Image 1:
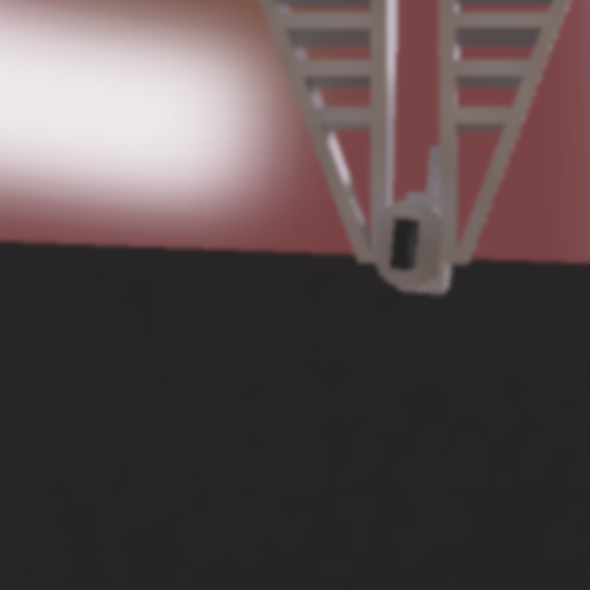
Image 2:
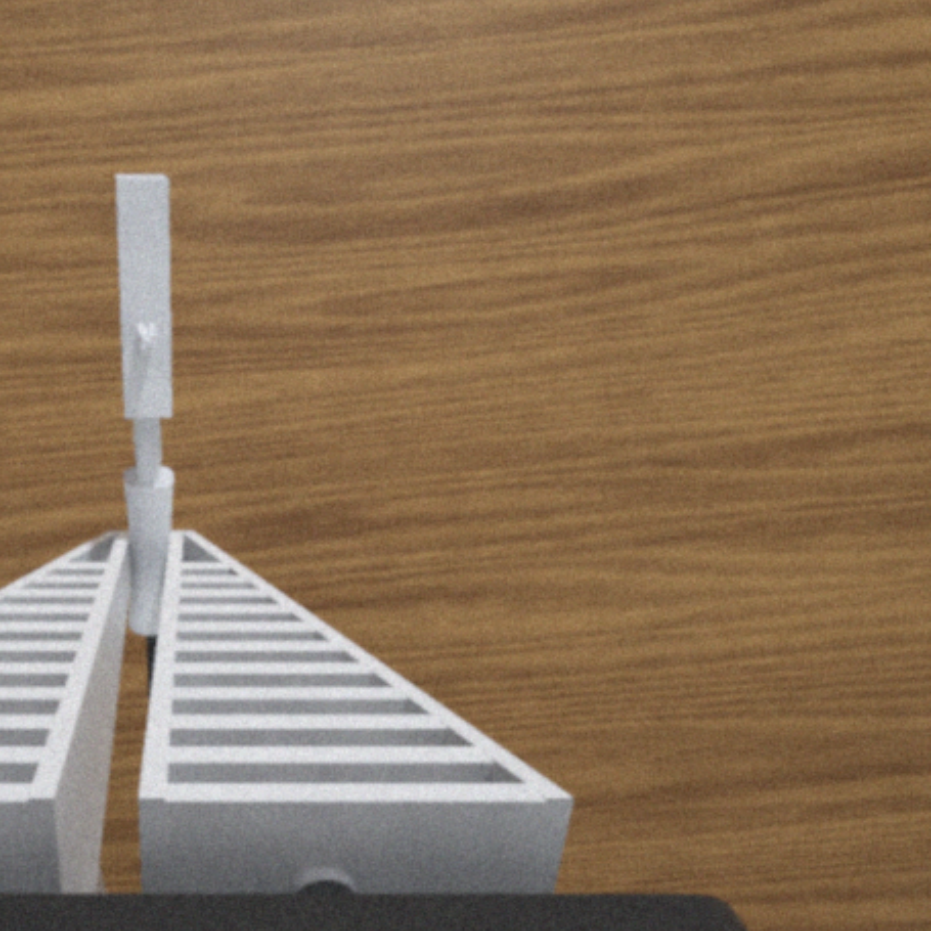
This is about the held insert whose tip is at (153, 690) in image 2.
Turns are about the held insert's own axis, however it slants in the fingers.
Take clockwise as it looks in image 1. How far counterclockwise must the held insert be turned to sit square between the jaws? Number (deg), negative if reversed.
5
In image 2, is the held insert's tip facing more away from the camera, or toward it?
away
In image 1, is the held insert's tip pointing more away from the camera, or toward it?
toward
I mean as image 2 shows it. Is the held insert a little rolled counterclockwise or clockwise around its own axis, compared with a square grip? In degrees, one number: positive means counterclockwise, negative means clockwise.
5
